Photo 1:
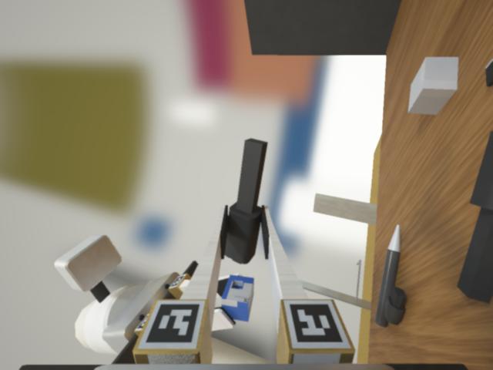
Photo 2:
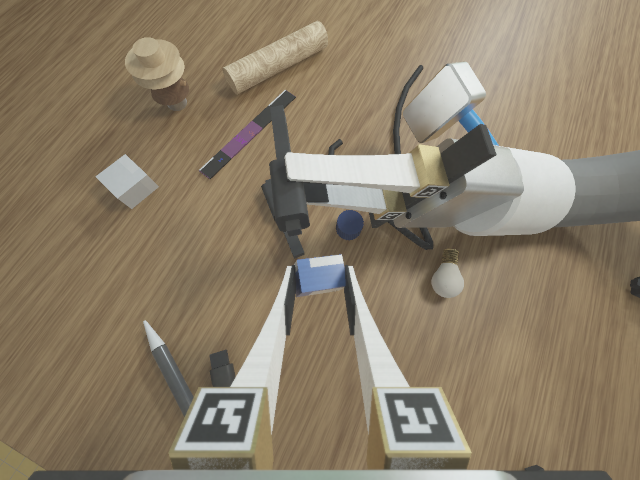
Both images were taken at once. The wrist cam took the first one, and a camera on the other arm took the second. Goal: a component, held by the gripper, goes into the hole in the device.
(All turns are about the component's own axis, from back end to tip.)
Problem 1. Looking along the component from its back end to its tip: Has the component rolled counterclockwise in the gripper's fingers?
No

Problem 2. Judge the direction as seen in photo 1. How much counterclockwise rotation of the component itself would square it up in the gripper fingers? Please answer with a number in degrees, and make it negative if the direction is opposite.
+27

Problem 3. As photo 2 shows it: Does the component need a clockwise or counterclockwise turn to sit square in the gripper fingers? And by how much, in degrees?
Clockwise, 27°

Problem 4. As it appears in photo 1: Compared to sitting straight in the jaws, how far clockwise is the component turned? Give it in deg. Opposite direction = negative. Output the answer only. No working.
+27

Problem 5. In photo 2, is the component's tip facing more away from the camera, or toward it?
Toward
